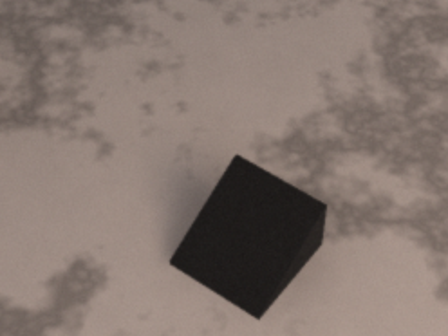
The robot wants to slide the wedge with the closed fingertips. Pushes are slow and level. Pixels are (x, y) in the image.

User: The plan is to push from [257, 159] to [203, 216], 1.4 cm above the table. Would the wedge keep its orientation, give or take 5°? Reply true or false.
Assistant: false
